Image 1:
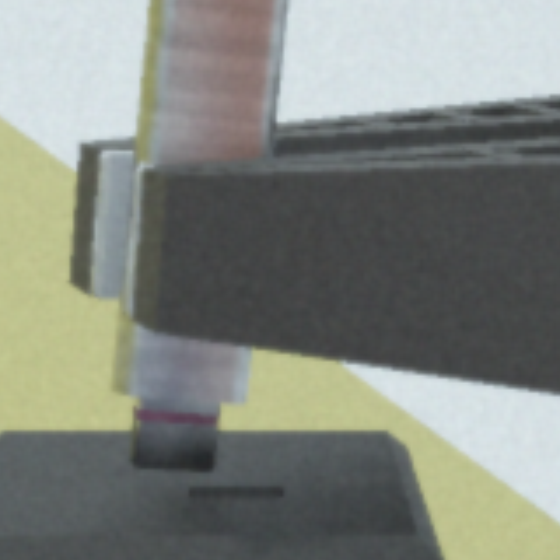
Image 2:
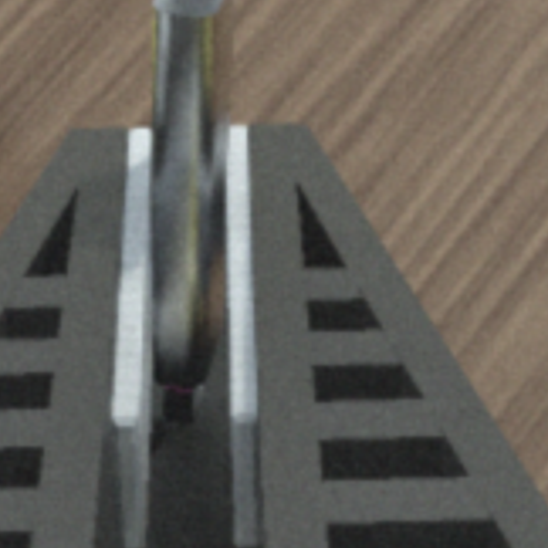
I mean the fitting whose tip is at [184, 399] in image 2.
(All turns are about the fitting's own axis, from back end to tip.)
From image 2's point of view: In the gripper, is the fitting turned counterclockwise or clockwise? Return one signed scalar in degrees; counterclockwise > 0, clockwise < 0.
-11

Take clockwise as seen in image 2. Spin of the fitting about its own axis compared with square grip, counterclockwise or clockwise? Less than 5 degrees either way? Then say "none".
Clockwise

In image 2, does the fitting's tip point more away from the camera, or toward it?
Away
